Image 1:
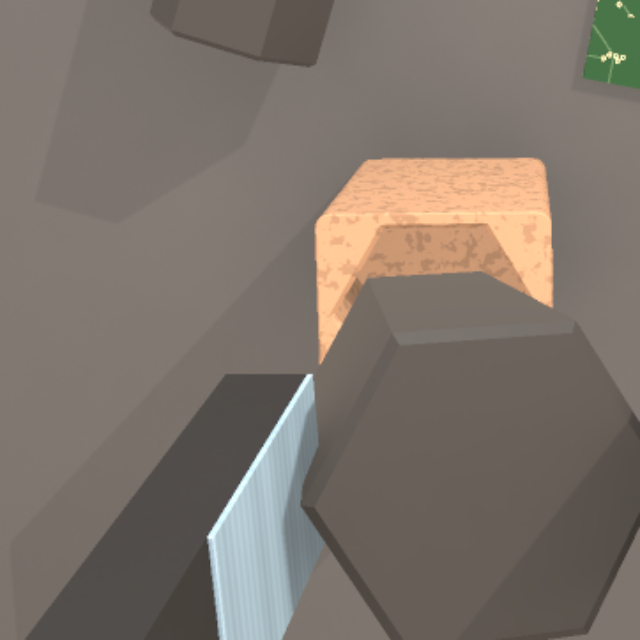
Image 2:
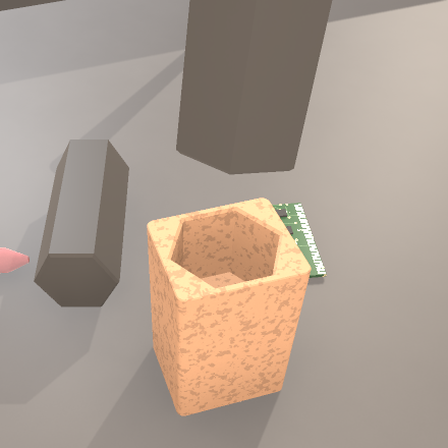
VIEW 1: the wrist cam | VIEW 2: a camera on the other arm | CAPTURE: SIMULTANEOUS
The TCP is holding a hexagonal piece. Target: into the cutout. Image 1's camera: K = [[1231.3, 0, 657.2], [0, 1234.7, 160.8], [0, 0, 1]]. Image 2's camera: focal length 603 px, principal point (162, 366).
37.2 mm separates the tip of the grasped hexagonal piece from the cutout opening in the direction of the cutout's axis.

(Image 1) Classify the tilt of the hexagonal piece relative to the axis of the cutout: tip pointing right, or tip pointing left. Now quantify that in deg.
Left, 6°
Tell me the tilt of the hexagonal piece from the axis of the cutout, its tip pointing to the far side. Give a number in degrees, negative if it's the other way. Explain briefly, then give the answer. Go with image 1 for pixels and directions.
Tip at (428, 371)
50 mm back along its center line: (457, 423)
If it were straight, that would be at (400, 491)
The difference has a component of 73.5 px to the near side
At about 7.05 px/mm, that's 73.5 / 7.05 = 10.4 mm
Its back end leans asin(10.4 / 50) = 12° that way, so its tip points to the far side
So: 12
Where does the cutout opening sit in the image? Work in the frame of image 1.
(436, 312)
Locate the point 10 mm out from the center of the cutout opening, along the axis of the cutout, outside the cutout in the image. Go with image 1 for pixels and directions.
(432, 327)
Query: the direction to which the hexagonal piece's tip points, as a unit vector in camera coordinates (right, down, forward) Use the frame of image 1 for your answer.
[-0.26, 0.02, 0.97]
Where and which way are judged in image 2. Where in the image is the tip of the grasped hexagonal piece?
(237, 150)
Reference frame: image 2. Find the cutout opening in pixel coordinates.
(226, 245)
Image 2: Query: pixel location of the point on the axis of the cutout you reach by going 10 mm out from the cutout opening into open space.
(228, 222)
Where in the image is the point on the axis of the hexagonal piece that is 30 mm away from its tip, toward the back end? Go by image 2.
(255, 39)
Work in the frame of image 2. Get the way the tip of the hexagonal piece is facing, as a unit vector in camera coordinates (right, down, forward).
[-0.08, 0.75, 0.66]
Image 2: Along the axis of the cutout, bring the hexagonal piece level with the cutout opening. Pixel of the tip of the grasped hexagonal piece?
(229, 244)
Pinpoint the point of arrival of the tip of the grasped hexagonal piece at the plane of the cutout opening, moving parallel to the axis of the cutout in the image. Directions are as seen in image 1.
(441, 312)
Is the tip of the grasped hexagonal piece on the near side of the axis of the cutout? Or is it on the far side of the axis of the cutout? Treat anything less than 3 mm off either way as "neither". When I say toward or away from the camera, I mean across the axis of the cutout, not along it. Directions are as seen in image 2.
neither
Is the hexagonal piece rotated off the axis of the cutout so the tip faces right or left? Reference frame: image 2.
Left
